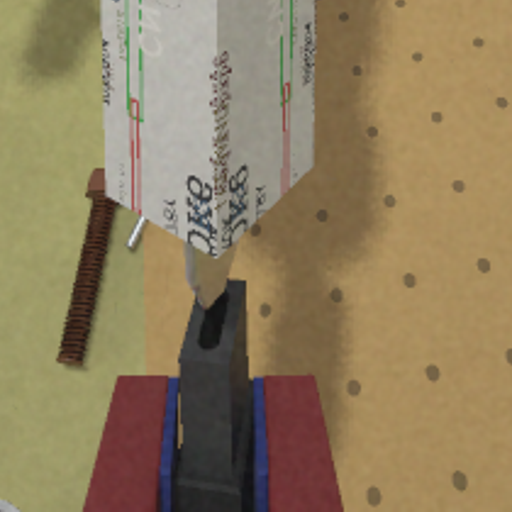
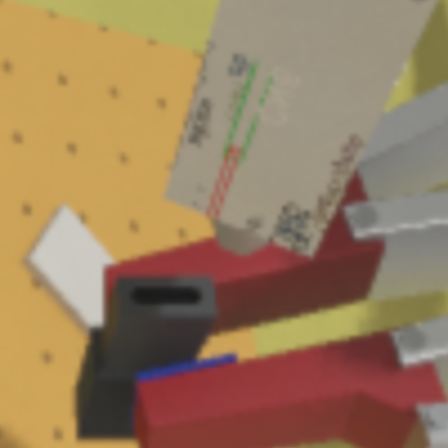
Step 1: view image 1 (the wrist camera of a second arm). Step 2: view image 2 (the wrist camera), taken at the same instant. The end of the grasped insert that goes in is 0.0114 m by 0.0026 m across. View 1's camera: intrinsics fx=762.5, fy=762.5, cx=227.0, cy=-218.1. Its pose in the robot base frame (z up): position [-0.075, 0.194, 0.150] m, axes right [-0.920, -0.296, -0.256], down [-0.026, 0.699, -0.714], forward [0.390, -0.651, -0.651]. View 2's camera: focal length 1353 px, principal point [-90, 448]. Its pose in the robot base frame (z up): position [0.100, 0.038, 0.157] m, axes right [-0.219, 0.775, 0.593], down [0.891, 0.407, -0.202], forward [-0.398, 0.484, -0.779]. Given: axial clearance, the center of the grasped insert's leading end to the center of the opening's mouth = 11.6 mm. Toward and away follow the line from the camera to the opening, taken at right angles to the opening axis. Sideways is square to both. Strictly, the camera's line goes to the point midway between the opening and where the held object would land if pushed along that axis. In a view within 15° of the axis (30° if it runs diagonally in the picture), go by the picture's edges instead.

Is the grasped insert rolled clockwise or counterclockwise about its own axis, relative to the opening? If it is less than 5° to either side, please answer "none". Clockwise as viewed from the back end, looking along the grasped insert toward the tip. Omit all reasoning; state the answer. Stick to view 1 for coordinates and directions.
Clockwise

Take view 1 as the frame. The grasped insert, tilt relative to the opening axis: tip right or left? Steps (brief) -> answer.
Tip at [212, 298]
30 mm back along its center line: [212, 110]
If it were straight, that would be at [206, 111]
The difference has a component of 5.7 px right
At about 6.9 px/mm, that's 5.7 / 6.9 = 0.8 mm
Its back end leans asin(0.8 / 30) = 2° that way, so its tip points left
Answer: Left

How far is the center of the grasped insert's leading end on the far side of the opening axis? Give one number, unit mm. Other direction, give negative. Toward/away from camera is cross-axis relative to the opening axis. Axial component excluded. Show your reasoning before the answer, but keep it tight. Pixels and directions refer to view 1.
View 1: tip at [212, 298], opening at [214, 317]
View 2: tip at [232, 249], opening at [166, 295]
Let g be the gap along the axis, d the offset away from view 1's camera, and s the offset to the right in view 1
s ≈ -0.1 mm
In view 1 it looks 2.3 mm out along the axis: 0.74 g + 0.67 d = 2.3
In view 2 it looks 10.5 mm out along the axis: 0.53 g - 0.47 d + 0.7 s = 10.5
Solving: g = 11.6 mm, d = -9.4 mm
Answer: -9.4

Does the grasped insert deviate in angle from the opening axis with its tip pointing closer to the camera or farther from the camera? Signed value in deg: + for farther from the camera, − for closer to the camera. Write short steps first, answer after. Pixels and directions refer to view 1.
If it were straight, the grasped insert would be seen about 49° from end-on
It's seen about 49° from end-on
Its back end leans 49 - 49 = 0°
Answer: 0
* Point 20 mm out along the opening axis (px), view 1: [210, 205]
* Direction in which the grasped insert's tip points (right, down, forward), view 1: [0.00, 0.99, 0.13]
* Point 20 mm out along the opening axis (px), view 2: [189, 230]
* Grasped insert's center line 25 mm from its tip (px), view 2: [269, 154]
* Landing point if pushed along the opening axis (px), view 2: [217, 285]
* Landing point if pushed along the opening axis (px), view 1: [215, 367]

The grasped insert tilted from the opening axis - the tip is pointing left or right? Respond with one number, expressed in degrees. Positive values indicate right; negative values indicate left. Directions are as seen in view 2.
1

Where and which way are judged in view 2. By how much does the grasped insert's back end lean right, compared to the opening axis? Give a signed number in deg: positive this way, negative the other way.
-1
